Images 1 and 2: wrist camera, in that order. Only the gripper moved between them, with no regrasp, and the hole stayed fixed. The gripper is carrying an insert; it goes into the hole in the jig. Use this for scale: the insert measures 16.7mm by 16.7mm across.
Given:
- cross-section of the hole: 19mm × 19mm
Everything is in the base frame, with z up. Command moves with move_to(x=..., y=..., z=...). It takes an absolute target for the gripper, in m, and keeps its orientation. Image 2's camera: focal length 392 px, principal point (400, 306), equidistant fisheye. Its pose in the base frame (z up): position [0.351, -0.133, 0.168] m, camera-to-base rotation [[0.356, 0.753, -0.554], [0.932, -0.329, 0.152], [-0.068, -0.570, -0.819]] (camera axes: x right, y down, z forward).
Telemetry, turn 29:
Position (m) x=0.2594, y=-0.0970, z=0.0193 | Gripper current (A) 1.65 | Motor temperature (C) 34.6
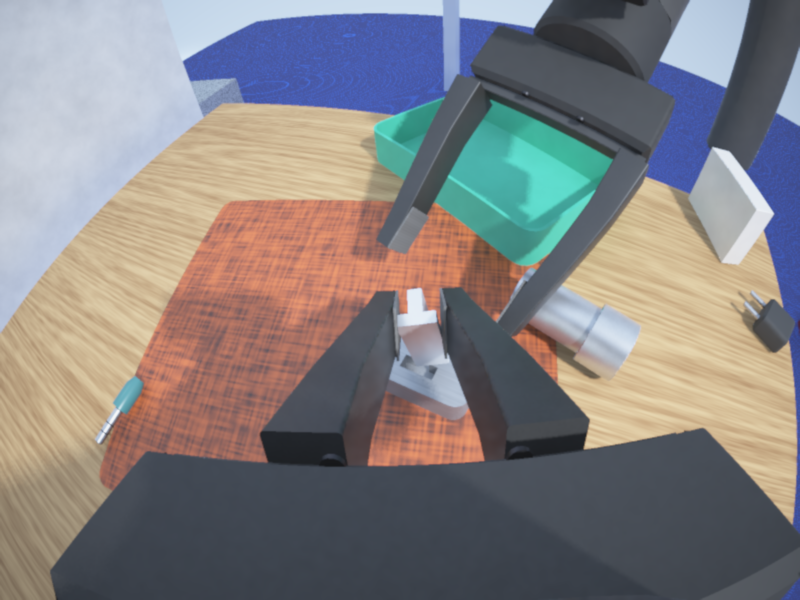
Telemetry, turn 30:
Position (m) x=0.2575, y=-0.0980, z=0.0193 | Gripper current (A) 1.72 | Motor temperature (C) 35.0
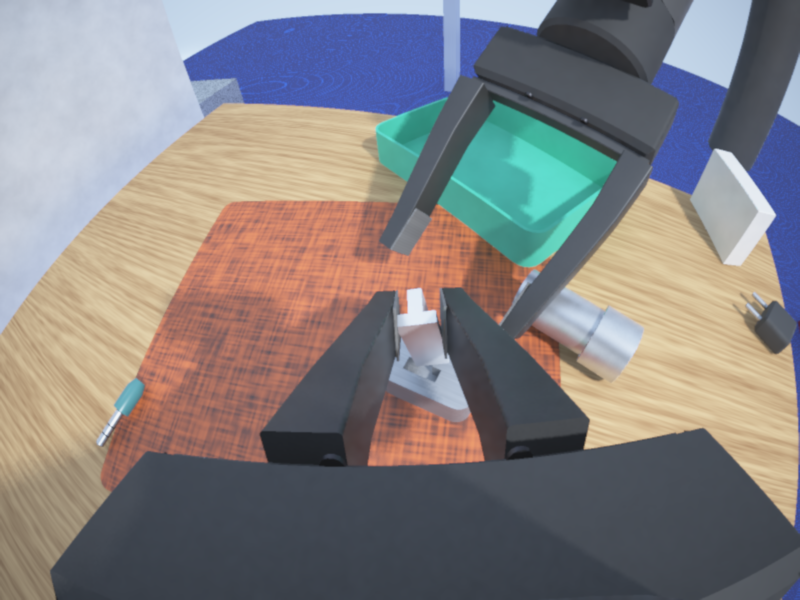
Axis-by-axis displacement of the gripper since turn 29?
x=-0.0019, y=-0.0010, z=0.0000
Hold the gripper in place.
move_to(x=0.2575, y=-0.0980, z=0.0193)
